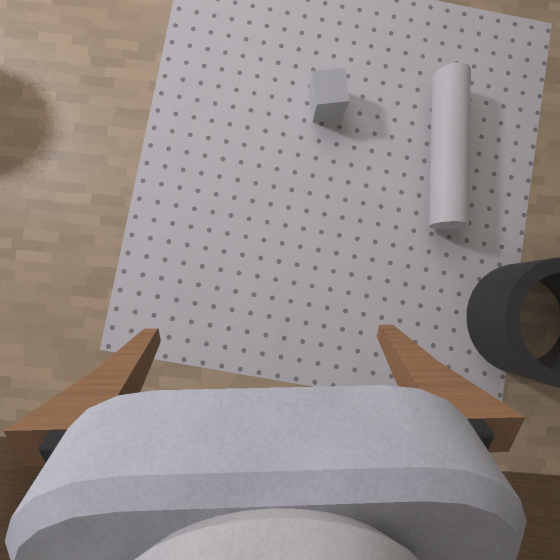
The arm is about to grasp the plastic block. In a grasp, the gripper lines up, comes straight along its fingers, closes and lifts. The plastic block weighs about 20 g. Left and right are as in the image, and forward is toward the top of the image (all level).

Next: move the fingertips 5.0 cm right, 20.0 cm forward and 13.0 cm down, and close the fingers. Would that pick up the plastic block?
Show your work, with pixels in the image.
Open fingertips: [274, 80] and [381, 81]
Their height above the table: 1.8 cm
Way in: clear.
The fingers overlap it by 1.3 cm from their tips.
Width at the pads: 2.8 cm
Once gripped, the pads press on it head-on.
Weight: about 20 g
Center of mass: [328, 96]
The pads can hold that.
Answer: Yes

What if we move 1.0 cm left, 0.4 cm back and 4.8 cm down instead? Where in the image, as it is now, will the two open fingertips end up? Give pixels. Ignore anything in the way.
[170, 332] and [333, 330]

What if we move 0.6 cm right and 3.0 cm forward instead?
[174, 262] and [389, 259]
